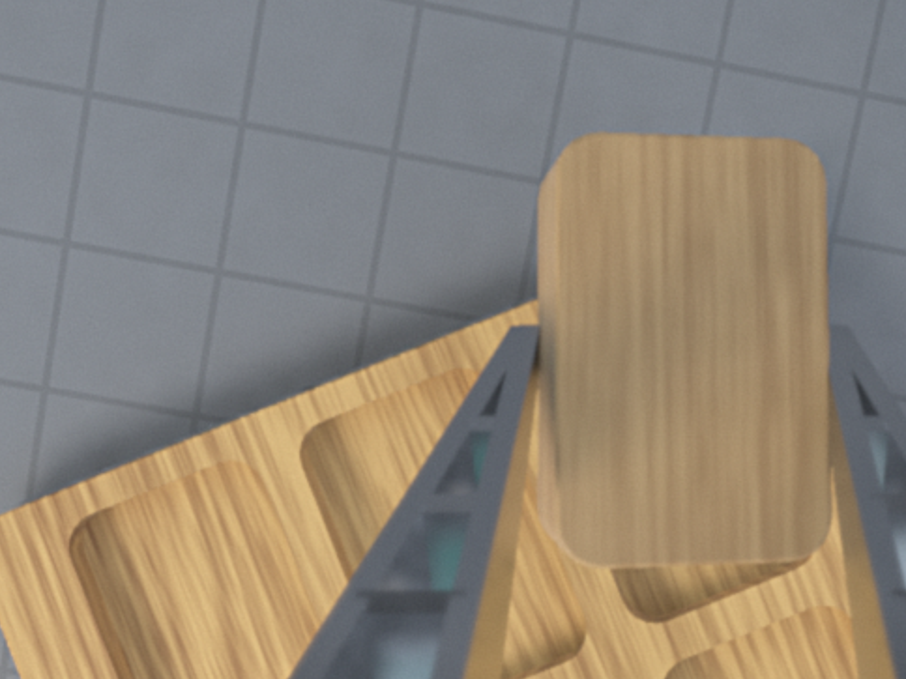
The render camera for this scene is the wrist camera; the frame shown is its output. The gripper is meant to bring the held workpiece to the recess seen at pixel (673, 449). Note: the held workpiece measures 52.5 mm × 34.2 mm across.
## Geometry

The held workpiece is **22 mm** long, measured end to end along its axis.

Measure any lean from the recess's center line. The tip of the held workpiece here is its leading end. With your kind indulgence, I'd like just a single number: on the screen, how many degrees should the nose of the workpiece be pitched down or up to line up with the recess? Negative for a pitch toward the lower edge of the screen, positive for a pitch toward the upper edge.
+4°
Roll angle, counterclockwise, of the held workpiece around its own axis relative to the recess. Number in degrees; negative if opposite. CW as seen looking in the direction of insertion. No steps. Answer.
-22
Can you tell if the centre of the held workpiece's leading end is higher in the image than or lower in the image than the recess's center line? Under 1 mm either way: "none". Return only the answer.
Higher
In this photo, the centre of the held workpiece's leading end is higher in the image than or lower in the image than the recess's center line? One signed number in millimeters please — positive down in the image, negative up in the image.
-18.6
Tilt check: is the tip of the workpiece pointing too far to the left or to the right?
left
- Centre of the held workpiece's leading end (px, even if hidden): [661, 351]
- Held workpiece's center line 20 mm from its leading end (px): [692, 347]
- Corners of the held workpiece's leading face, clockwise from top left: [541, 163], [775, 170], [780, 536], [540, 544]
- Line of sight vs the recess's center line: 7°
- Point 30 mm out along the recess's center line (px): [671, 473]
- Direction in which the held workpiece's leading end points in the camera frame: [-0.20, 0.09, 0.97]
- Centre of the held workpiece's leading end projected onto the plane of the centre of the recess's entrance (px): [664, 339]
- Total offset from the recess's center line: 18.7 mm
